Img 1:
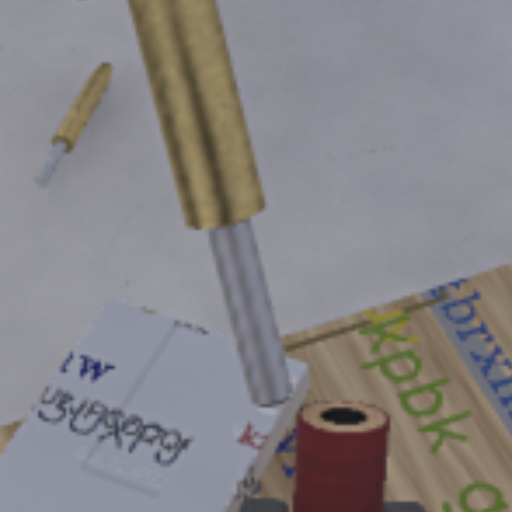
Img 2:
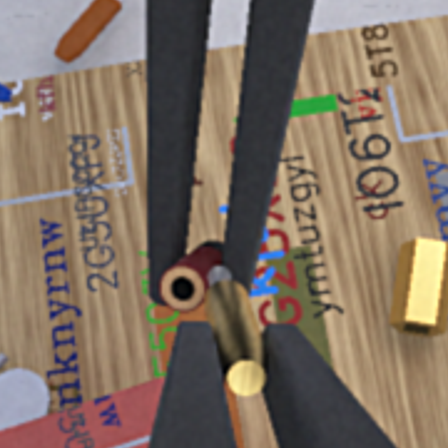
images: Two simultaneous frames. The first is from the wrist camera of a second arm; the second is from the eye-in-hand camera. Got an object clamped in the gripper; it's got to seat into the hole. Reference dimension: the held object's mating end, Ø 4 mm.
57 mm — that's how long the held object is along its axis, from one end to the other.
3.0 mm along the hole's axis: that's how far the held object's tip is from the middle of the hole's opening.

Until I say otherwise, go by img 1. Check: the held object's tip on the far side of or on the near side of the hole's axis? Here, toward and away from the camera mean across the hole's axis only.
near side
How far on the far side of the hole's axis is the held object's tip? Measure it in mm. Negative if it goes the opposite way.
-5
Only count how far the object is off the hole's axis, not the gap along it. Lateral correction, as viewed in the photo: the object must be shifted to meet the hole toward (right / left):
Right
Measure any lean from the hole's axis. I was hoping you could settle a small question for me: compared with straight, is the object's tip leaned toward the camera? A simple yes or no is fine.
No
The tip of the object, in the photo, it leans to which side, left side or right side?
right
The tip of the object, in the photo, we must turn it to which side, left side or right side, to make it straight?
left
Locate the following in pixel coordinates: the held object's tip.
[273, 400]
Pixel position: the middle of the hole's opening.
[343, 416]
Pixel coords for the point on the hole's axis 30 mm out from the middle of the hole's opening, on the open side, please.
[361, 100]
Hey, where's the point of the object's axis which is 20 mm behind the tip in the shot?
[220, 192]
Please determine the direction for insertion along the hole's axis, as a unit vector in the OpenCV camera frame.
[-0.05, 0.95, 0.30]
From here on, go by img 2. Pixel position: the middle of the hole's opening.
[182, 288]
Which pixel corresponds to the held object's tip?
[219, 276]
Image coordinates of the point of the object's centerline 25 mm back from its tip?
[229, 313]
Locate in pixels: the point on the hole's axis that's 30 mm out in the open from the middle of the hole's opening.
[135, 330]
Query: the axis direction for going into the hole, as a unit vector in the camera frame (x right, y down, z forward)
[0.21, -0.16, 0.96]
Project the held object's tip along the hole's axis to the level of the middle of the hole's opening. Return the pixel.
[222, 272]
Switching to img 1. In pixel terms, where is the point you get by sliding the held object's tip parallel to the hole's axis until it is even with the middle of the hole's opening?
[272, 431]
